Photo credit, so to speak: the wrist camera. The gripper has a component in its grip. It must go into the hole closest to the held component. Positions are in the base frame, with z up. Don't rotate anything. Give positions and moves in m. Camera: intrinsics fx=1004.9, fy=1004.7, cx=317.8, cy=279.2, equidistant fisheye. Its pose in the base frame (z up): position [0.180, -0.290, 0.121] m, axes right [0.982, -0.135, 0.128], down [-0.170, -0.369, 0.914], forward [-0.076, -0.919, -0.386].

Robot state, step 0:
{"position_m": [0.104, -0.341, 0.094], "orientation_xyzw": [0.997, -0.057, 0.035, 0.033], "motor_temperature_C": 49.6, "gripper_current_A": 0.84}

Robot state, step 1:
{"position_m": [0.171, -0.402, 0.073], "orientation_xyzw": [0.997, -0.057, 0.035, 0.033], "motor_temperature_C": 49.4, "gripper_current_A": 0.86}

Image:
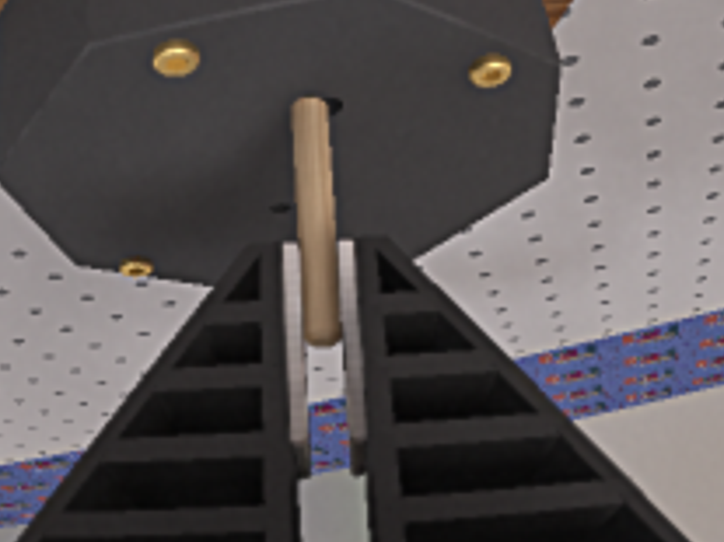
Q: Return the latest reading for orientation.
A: [0.997, -0.057, 0.035, 0.033]
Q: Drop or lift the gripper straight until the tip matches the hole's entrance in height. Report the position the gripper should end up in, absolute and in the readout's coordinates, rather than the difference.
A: [0.171, -0.402, 0.073]
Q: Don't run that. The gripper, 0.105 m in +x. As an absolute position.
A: [0.276, -0.402, 0.073]
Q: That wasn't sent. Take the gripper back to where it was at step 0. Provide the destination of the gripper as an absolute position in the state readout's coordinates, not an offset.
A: [0.104, -0.341, 0.094]
